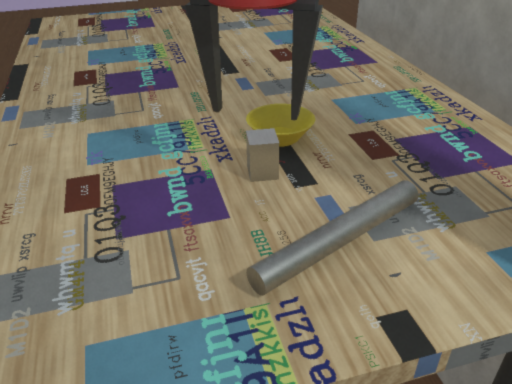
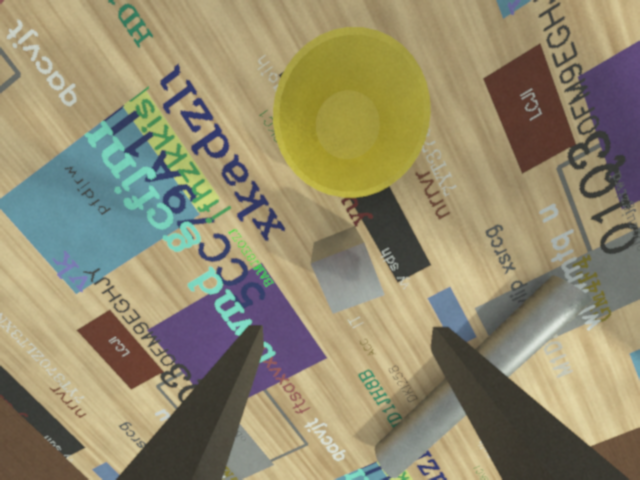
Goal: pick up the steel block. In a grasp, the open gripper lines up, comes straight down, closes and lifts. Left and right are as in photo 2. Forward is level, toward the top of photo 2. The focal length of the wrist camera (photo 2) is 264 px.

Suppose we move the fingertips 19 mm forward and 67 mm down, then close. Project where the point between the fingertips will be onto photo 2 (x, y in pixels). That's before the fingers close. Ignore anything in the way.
(339, 252)

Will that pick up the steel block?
Yes
